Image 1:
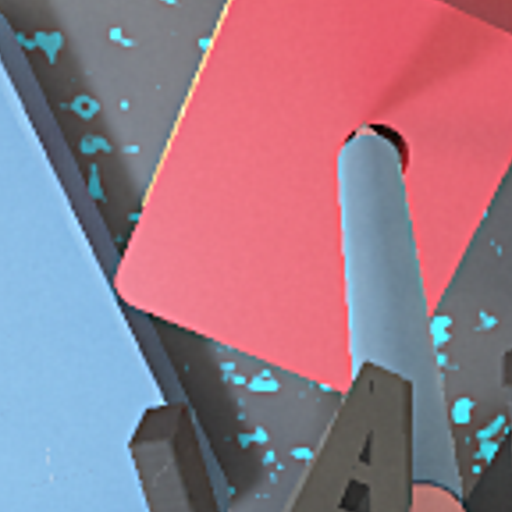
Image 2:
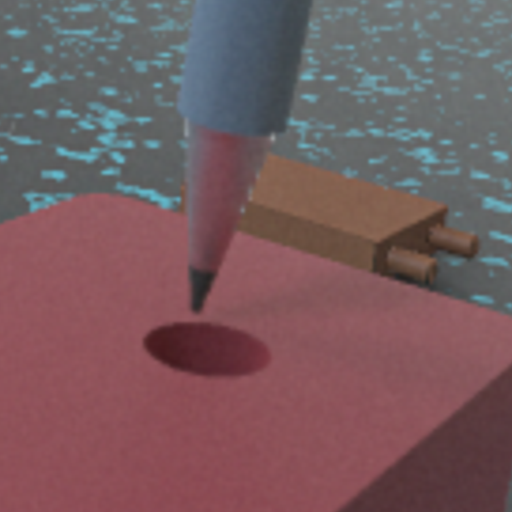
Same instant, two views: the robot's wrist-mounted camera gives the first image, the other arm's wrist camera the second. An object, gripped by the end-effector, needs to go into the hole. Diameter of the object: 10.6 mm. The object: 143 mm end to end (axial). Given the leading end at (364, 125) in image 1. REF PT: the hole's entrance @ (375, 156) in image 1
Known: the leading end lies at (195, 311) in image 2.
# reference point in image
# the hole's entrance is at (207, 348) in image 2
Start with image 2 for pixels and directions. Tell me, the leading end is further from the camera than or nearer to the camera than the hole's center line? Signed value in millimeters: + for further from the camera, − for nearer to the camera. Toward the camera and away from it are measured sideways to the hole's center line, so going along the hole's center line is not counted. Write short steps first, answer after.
Image 2: leading end at (195, 311), hole at (207, 348)
Image 1: leading end at (364, 125), hole at (375, 156)
Let g be the gap along the axis, d the offset away from image 2's camera, and s the offset to the right in image 2
s ≈ -1.6 mm
In image 2 it looks 3.5 mm out along the axis: 0.91 g + 0.41 d = 3.5
In image 1 it looks -5.3 mm out along the axis: 0.3 g - 0.94 d - 0.14 s = -5.3
Solving: g = 1.0 mm, d = 6.2 mm
Final answer: 6.2
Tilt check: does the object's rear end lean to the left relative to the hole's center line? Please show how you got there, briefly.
Leading end at (195, 311)
20 mm back along its center line: (231, 121)
If it were straight, that would be at (217, 117)
The difference has a component of 14.1 px to the right
At about 10.58 px/mm, that's 14.1 / 10.58 = 1.3 mm
Its rear end leans asin(1.3 / 20) = 4° that way, so its leading end points to the left
Final answer: No
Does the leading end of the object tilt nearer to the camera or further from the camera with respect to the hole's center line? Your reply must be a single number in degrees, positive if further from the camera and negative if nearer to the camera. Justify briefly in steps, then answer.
Leading end at (195, 311)
20 mm back along its center line: (231, 121)
If it were straight, that would be at (217, 117)
The difference has a component of 2.2 px nearer to the camera
At about 2.82 px/mm, that's 2.2 / 2.82 = 0.8 mm
Its rear end leans asin(0.8 / 20) = 2° that way, so its leading end points further from the camera
Final answer: 2
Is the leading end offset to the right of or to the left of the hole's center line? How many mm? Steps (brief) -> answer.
Leading end at (195, 311), hole at (207, 348)
Gap along the axis ≈ 1.0 mm
Pushed straight in, it lands at (194, 321)
Its miss has a component of 16.0 px to the left
Scale that way ≈ 10.3 px/mm
Offset = 16.0 / 10.3 = 1.6 mm
Final answer: 1.6 mm left
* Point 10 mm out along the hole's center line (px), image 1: (374, 173)
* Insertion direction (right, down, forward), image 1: [-0.01, -0.39, 0.92]
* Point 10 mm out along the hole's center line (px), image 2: (218, 250)
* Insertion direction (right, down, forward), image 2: [-0.08, 0.95, 0.31]
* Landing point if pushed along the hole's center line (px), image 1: (364, 124)
